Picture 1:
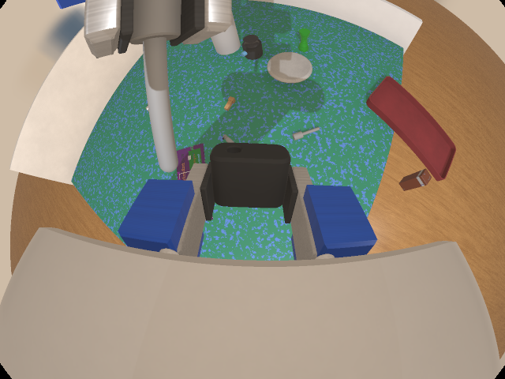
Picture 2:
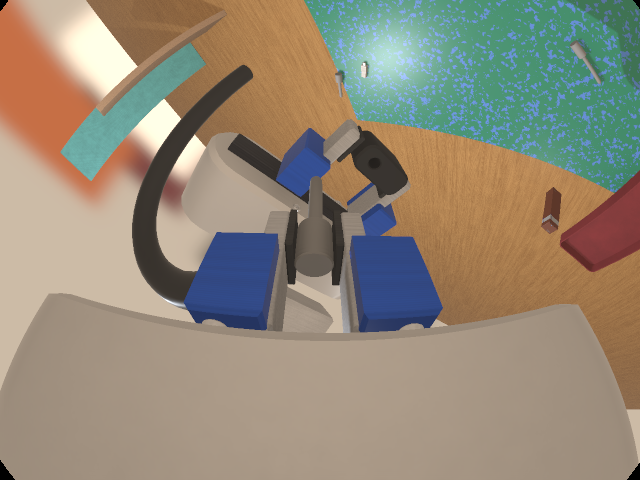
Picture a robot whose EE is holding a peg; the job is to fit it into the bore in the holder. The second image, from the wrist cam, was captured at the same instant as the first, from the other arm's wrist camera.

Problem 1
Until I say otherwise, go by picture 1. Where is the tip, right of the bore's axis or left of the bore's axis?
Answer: Left
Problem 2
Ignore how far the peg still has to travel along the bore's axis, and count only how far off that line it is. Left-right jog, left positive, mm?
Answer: -22.4 mm
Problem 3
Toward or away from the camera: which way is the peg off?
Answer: Toward the camera
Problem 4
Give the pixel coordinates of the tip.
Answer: x=170, y=170
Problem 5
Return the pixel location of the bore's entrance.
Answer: x=234, y=149
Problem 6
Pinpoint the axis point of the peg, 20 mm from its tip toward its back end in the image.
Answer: x=158, y=103
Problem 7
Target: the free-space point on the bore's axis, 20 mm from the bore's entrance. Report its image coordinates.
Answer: x=234, y=99
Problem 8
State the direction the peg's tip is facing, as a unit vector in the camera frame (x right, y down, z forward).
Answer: [-0.04, 0.81, 0.59]
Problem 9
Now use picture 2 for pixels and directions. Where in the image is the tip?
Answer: x=316, y=179
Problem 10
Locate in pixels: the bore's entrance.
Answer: x=374, y=163
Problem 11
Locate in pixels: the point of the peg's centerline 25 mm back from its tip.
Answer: x=315, y=210
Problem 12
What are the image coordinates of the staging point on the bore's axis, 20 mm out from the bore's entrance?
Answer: x=383, y=184
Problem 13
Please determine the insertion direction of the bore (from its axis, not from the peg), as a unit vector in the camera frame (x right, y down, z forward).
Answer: [0.00, -0.68, 0.73]
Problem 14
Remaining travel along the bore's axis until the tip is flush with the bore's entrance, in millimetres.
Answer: 4.3 mm
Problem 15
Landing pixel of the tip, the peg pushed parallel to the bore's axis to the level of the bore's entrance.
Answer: x=316, y=174
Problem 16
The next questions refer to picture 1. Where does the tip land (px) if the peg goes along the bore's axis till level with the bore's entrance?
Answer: x=173, y=182
